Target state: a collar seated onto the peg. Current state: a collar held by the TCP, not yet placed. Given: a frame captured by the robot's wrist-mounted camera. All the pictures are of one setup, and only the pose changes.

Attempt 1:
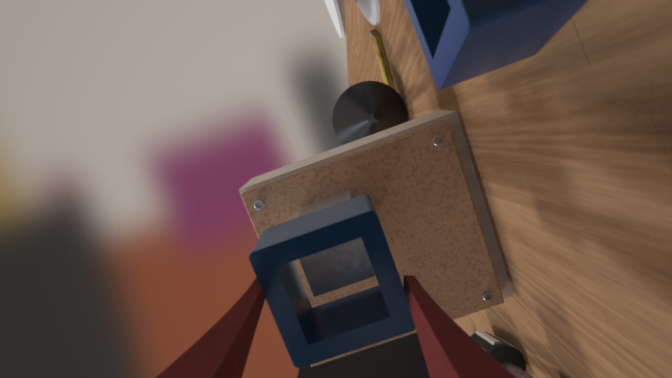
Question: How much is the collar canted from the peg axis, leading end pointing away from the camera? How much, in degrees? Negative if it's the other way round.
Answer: 0.0
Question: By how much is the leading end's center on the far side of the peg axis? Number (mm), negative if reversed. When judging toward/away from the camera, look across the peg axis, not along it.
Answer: 1
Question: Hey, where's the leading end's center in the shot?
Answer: (334, 262)

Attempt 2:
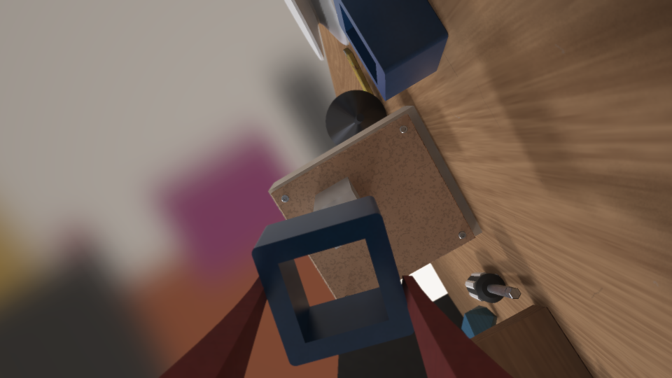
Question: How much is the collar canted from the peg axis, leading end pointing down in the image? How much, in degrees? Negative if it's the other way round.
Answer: -0.6
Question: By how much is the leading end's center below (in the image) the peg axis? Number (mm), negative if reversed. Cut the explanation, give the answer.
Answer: -4
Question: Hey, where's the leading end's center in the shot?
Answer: (334, 262)

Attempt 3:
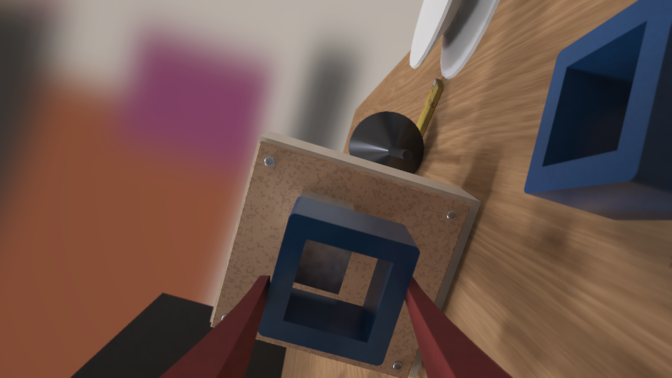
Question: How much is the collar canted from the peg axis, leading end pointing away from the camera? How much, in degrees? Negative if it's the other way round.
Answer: 0.0
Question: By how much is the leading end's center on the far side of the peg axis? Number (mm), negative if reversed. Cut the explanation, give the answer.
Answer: 2
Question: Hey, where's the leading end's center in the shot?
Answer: (337, 262)

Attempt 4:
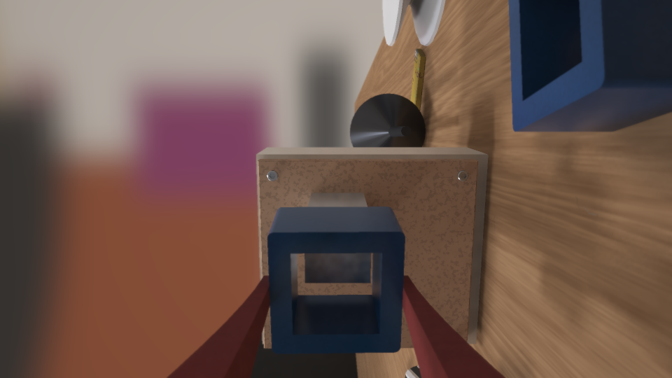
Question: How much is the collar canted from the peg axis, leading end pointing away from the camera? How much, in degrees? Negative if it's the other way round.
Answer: -3.9
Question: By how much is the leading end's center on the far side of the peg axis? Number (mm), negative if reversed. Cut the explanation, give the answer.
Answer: 2
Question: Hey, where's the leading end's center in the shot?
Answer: (335, 260)

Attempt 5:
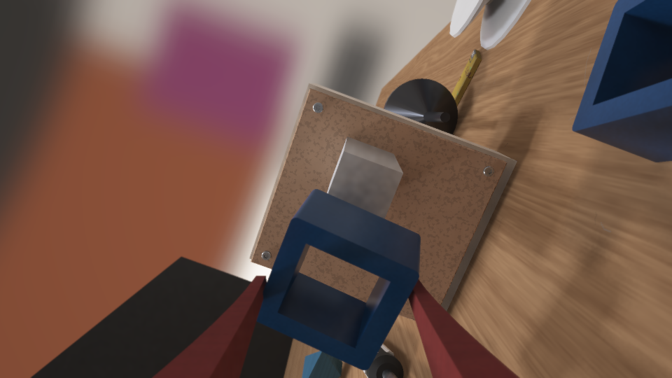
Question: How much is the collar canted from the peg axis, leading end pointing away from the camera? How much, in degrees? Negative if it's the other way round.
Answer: -6.7
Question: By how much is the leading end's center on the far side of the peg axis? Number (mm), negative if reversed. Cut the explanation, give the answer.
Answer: 17
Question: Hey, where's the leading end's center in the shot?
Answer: (345, 258)

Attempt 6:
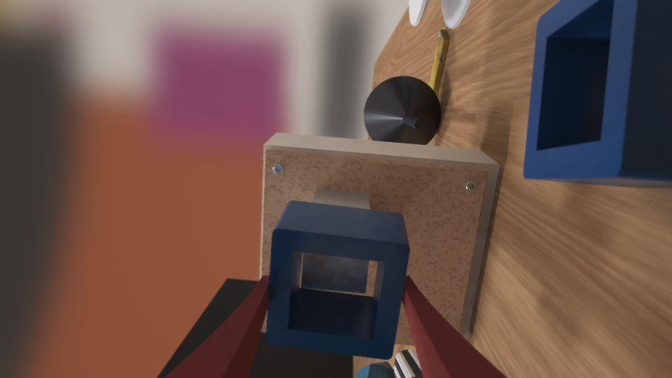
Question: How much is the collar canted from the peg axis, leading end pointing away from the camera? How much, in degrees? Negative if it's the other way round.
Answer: -1.3
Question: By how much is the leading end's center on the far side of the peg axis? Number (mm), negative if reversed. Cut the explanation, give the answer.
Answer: -1
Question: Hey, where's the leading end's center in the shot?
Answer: (339, 259)

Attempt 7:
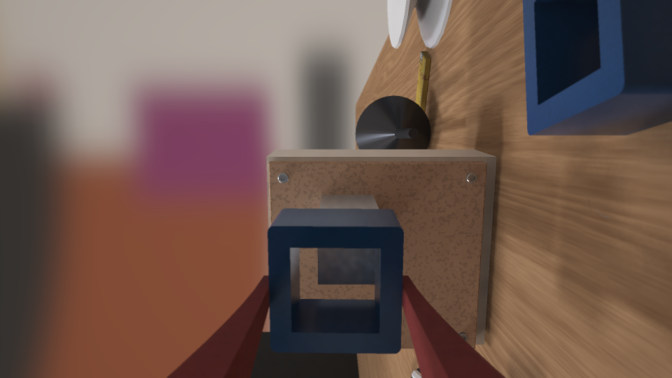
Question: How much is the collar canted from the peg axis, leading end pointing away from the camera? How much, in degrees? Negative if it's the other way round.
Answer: 1.2
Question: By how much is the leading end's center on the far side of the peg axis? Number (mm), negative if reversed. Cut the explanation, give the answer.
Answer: 2
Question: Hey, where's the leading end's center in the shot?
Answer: (337, 263)

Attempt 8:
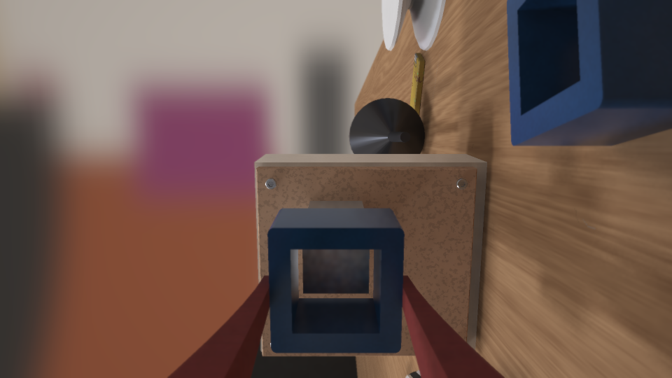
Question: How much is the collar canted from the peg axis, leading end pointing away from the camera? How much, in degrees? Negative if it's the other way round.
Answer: 0.0
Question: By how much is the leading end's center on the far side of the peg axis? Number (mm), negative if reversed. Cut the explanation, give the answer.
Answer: 0
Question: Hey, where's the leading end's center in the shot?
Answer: (336, 262)
